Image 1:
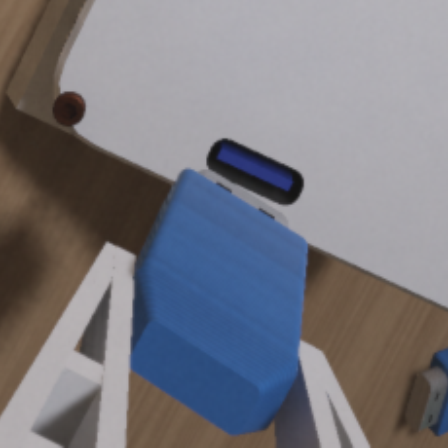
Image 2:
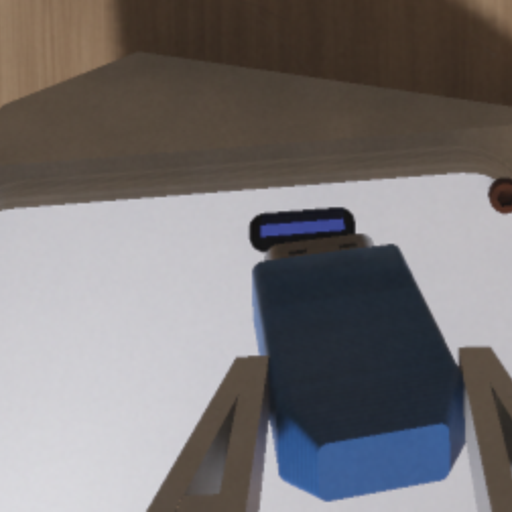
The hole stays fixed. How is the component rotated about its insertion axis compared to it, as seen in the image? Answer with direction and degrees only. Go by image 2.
clockwise 2 degrees
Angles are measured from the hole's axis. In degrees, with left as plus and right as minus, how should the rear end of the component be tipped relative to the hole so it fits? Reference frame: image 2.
+11°
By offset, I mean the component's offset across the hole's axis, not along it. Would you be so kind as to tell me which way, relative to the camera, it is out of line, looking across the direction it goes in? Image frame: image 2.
Toward the camera
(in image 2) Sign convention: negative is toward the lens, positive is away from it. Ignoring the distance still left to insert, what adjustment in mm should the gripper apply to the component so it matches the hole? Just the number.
2.0
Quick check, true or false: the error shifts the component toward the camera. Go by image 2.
True
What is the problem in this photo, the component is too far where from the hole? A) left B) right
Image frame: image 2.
B
